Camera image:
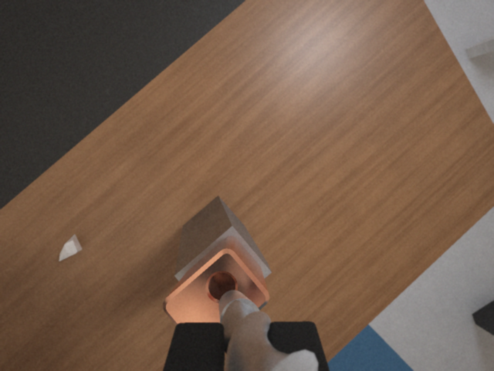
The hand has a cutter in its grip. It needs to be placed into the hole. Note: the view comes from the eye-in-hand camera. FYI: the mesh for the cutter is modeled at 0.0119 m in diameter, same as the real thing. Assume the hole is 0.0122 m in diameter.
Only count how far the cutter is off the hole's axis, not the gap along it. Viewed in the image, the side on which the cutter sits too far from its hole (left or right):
Right
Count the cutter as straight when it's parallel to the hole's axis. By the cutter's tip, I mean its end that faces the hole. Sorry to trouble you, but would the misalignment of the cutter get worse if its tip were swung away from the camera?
Yes
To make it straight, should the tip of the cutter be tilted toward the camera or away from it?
The tip should be tilted 15° toward the camera.
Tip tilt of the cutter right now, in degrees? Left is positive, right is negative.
+3°
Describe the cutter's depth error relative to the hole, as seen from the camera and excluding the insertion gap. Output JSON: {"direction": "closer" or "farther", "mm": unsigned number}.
{"direction": "farther", "mm": 4.2}
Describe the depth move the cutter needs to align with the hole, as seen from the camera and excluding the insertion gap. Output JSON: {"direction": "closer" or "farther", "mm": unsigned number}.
{"direction": "closer", "mm": 4.2}
